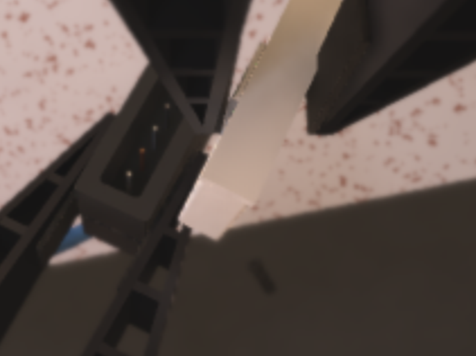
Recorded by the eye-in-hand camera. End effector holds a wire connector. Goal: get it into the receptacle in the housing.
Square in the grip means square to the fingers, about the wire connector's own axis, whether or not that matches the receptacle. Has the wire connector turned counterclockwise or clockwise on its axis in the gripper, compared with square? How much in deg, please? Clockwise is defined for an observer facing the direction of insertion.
25° clockwise
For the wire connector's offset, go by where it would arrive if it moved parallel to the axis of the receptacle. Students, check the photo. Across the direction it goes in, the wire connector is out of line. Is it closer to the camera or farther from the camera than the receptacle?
Closer
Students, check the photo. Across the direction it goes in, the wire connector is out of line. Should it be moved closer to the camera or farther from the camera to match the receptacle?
Farther
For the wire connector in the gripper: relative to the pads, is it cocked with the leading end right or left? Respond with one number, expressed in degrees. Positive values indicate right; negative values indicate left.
-8
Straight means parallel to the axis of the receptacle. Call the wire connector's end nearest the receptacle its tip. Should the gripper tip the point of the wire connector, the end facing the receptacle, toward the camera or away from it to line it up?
Toward the camera
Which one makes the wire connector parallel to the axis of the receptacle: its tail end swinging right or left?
left
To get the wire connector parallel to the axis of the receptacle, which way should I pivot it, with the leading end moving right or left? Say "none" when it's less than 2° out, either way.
right
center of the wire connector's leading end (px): (239, 145)
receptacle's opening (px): (161, 113)
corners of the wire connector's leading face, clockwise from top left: (258, 58), (296, 76), (218, 242), (176, 220)
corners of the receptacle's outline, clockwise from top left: (181, 37), (219, 52), (138, 199), (97, 180)
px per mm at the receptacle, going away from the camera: 4.1
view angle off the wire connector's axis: 25°
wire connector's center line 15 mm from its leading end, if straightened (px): (250, 104)
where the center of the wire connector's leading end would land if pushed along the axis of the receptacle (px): (235, 162)
